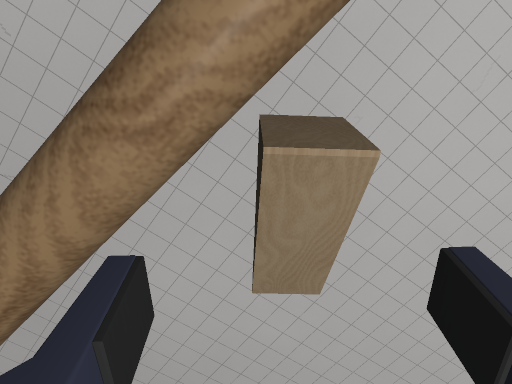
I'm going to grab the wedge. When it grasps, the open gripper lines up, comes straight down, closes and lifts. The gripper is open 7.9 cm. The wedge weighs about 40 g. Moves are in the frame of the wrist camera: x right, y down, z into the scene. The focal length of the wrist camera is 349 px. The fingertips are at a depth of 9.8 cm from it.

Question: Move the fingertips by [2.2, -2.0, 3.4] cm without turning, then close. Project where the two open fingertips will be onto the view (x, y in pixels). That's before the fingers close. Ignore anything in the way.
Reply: [234, 207] and [443, 202]

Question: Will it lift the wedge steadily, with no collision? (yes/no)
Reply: yes

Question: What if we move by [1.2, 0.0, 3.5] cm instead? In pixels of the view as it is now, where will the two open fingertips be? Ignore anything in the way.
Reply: [209, 261] and [416, 255]

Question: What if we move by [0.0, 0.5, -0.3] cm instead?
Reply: [146, 307] and [437, 299]

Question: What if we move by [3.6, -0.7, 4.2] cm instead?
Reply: [271, 239] and [468, 234]

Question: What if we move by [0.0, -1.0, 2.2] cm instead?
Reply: [169, 241] and [400, 235]

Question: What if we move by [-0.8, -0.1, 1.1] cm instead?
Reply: [135, 272] and [390, 266]

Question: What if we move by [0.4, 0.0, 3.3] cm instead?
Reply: [187, 262] and [398, 257]

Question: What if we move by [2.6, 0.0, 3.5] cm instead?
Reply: [247, 261] and [455, 256]
